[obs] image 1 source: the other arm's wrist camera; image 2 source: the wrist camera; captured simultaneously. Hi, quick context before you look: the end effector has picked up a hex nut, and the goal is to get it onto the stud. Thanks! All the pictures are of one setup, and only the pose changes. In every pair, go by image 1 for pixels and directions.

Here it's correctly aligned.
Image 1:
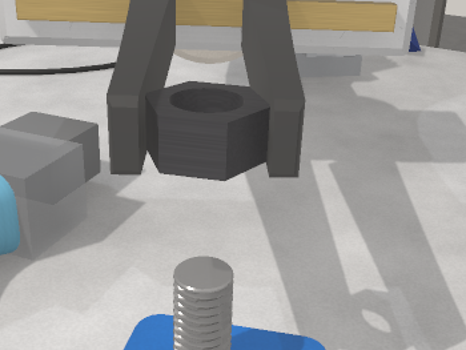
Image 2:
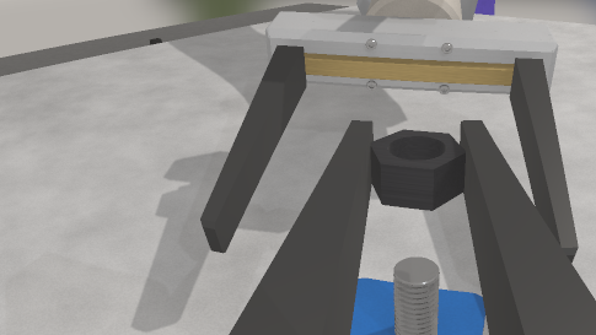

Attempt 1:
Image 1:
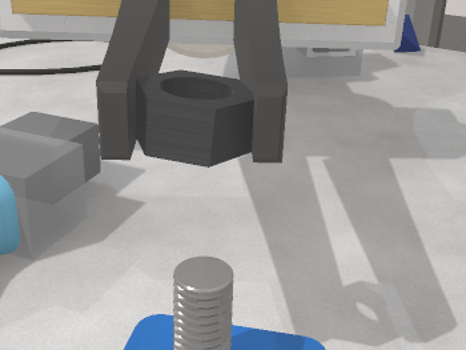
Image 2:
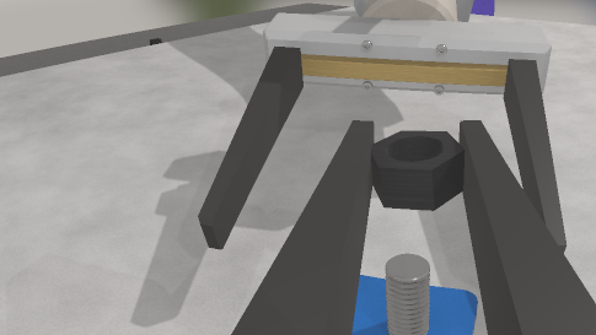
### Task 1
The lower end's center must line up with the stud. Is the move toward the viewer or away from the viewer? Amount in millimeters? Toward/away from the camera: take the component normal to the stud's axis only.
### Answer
3.0 mm toward
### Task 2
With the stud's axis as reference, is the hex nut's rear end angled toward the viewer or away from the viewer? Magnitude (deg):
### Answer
1° away
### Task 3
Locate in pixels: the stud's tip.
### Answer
(203, 271)

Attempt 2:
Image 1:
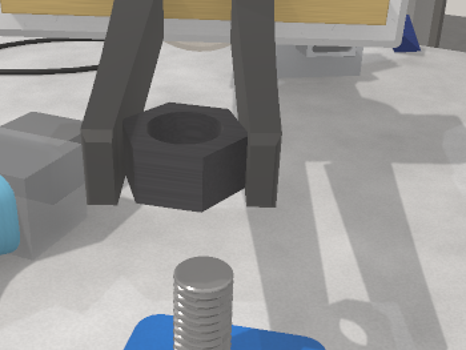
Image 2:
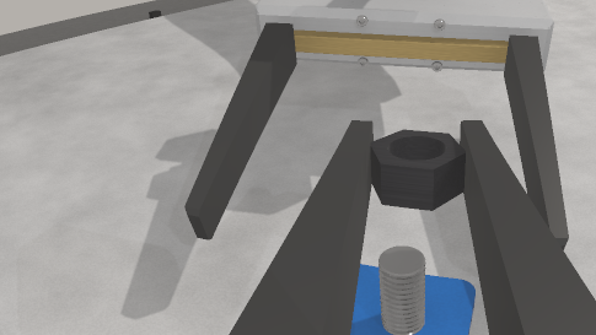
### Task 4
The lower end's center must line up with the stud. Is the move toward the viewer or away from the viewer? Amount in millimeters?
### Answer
2.0 mm away
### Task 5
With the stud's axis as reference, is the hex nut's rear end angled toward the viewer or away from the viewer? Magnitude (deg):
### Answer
4° toward
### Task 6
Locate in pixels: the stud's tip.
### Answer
(203, 271)

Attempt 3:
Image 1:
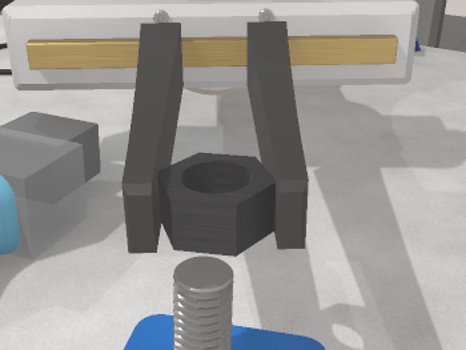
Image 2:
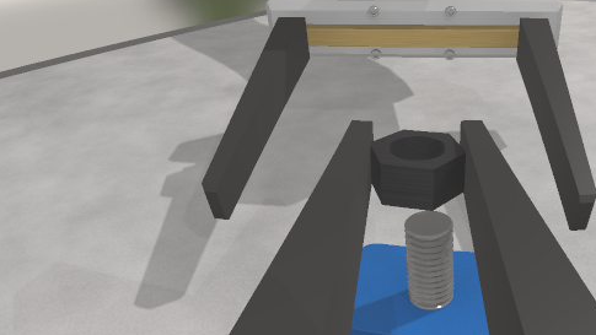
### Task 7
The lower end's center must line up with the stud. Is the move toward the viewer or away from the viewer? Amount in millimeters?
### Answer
0.2 mm toward
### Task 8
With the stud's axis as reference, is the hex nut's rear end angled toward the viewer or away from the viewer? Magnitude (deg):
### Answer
1° toward
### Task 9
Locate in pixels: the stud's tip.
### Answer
(203, 271)

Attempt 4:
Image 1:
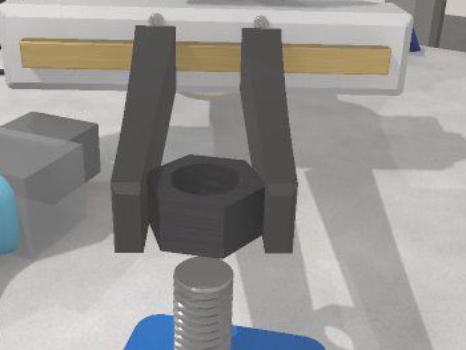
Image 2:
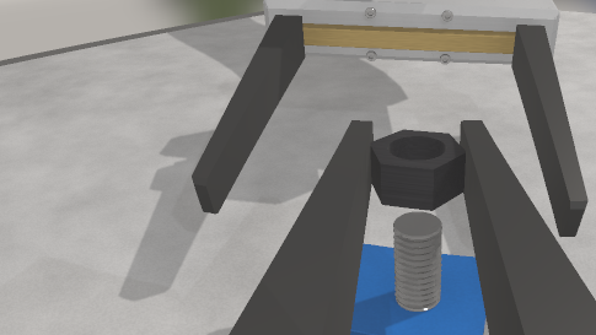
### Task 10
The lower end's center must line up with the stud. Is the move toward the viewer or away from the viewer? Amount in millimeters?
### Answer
0.3 mm away
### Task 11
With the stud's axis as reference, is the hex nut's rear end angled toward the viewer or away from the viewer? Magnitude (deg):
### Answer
0°
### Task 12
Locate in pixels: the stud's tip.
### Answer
(203, 271)
